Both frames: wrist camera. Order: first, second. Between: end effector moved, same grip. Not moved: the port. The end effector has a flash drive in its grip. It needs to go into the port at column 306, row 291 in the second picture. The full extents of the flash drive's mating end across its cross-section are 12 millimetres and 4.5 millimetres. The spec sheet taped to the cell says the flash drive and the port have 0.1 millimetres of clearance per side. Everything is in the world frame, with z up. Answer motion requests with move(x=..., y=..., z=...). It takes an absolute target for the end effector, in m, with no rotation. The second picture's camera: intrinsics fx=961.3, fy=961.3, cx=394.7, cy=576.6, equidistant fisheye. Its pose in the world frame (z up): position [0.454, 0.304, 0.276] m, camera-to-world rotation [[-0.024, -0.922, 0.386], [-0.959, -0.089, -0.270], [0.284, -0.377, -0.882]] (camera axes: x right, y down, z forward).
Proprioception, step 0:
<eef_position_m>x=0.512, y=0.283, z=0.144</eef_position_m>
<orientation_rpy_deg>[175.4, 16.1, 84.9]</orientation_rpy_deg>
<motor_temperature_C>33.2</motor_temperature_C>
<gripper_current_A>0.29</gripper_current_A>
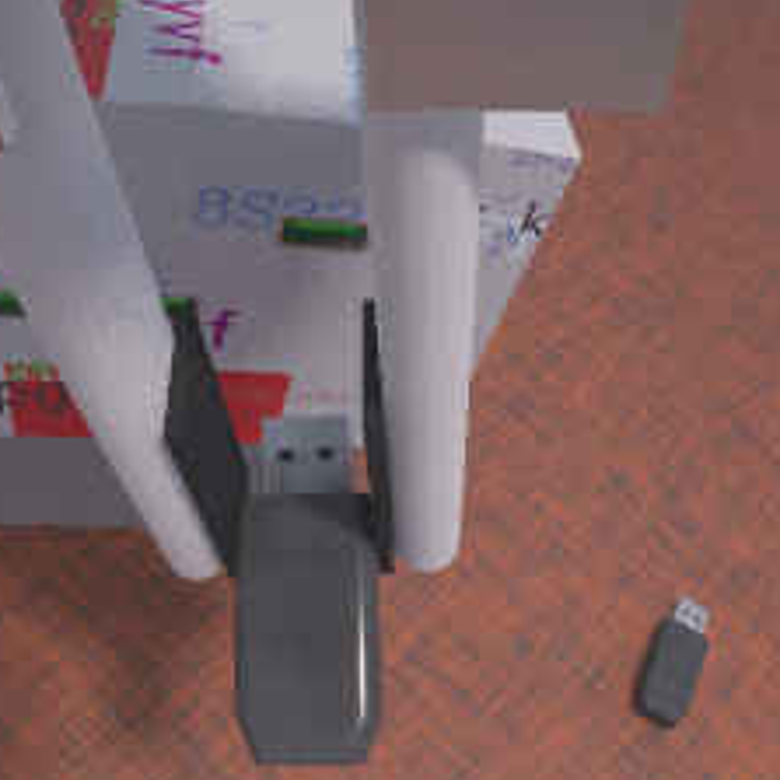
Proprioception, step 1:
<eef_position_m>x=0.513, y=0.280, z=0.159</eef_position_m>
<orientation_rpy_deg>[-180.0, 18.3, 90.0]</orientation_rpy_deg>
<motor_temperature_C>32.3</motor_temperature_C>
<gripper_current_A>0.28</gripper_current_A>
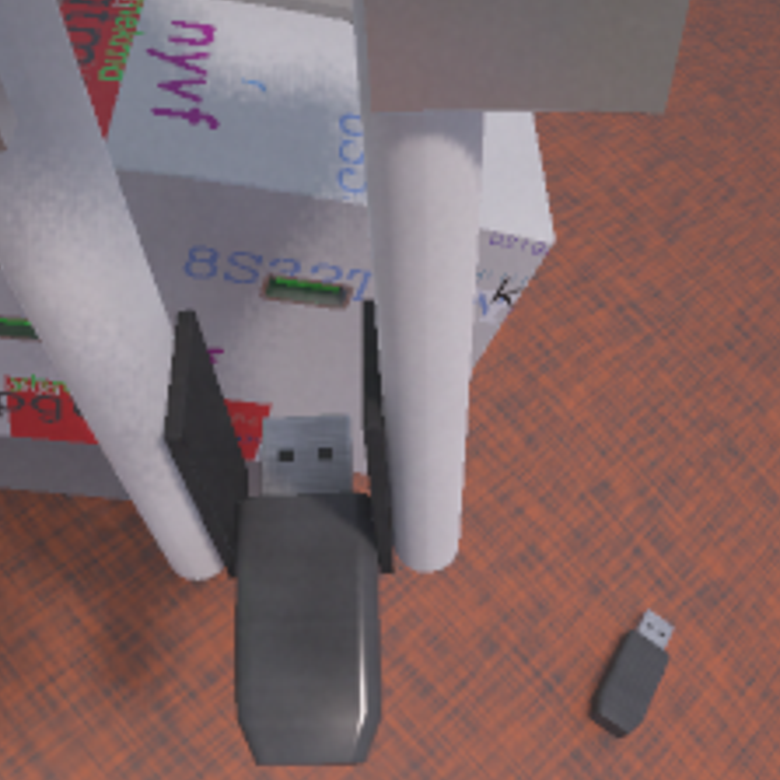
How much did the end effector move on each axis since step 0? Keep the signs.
x=0.001, y=-0.003, z=0.015
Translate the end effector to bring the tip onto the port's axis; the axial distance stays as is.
move(x=0.513, y=0.280, z=0.157)
